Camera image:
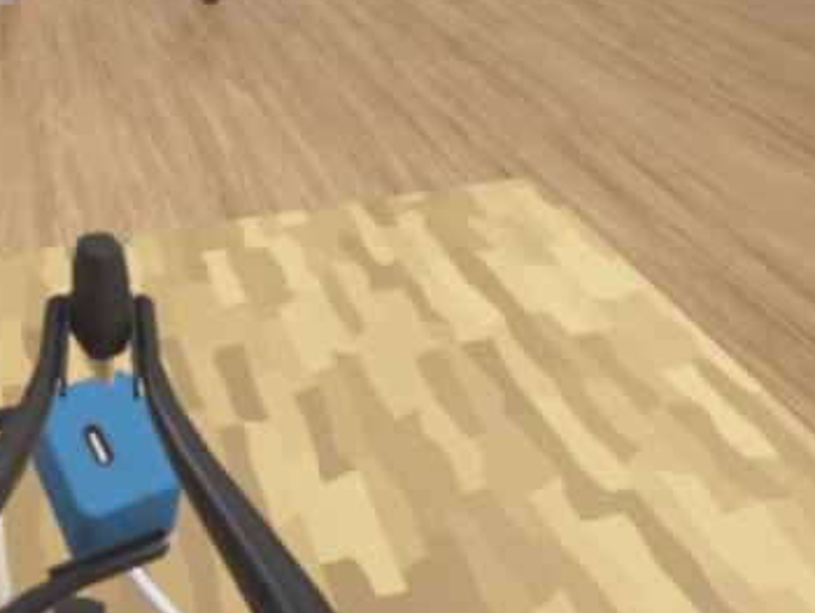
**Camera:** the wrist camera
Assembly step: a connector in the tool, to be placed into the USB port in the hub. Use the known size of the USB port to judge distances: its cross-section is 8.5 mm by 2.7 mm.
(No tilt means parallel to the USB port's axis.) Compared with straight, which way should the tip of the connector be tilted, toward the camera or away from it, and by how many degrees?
Away from the camera, 11°
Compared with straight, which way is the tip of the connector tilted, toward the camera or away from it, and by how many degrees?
Toward the camera, 11°
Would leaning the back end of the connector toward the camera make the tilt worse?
No
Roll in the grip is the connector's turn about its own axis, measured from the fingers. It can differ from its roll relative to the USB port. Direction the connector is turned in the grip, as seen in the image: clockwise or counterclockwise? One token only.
counterclockwise
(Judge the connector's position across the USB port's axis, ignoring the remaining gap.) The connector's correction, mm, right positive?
0.9 mm
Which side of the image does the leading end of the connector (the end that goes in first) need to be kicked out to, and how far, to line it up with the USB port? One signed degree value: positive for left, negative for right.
4°
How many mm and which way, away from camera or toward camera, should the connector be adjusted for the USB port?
2.6 mm away from the camera.
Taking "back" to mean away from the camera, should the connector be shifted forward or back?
back
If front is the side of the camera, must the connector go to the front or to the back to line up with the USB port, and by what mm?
To the back, 2.6 mm.
